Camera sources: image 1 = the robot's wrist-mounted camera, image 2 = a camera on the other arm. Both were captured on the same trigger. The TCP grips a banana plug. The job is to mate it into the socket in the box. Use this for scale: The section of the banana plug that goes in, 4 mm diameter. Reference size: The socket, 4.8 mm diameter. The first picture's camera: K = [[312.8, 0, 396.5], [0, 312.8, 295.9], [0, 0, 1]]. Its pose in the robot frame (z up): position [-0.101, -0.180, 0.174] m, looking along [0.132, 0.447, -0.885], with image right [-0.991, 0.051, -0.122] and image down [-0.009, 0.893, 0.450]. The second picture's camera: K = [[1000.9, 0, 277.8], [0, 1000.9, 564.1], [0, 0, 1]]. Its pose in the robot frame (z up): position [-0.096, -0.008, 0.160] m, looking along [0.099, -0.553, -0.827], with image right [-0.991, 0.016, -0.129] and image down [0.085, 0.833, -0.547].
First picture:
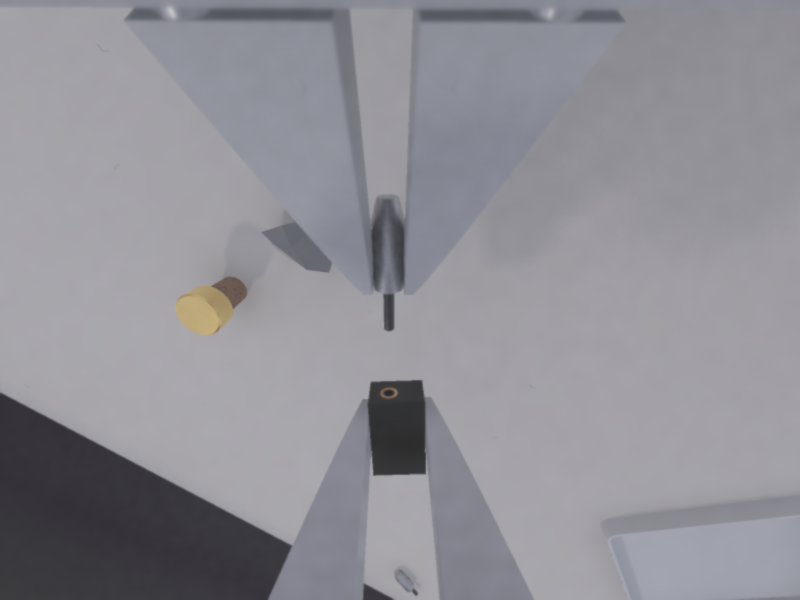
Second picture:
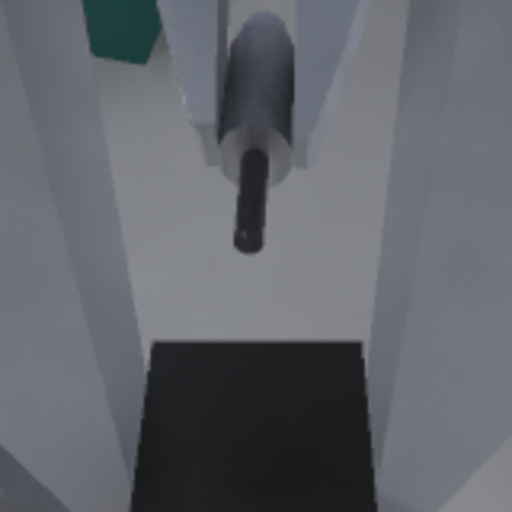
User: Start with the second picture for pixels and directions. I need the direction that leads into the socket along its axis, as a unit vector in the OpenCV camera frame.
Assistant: [0.00, 0.76, -0.65]
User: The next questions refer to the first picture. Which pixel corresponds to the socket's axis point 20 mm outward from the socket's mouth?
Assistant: [386, 349]
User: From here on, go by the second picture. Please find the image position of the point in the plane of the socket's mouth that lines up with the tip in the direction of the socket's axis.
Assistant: [243, 385]
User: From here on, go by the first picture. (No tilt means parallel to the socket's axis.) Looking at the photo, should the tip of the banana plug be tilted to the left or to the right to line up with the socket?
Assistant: To the right.
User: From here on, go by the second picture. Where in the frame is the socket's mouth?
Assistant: [231, 383]
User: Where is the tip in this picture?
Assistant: [248, 245]
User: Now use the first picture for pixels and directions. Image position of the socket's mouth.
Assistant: [388, 393]
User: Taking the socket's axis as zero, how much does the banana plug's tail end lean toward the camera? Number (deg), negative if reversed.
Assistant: 9
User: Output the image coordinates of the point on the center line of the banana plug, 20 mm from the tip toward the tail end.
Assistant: [388, 281]
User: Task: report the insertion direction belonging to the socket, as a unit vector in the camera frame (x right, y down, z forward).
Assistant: [0.04, 0.94, 0.33]
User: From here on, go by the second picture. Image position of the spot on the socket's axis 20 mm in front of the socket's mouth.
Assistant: [236, 280]
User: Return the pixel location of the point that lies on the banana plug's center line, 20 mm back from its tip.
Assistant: [255, 149]
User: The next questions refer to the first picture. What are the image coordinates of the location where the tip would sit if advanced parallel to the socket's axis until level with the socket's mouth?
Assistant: [392, 392]
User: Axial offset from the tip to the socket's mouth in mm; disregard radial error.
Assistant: 28 mm
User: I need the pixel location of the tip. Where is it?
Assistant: [389, 329]
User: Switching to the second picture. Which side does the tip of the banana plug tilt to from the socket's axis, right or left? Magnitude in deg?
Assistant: left, 2°
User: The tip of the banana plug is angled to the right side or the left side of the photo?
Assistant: It is angled to the left side.
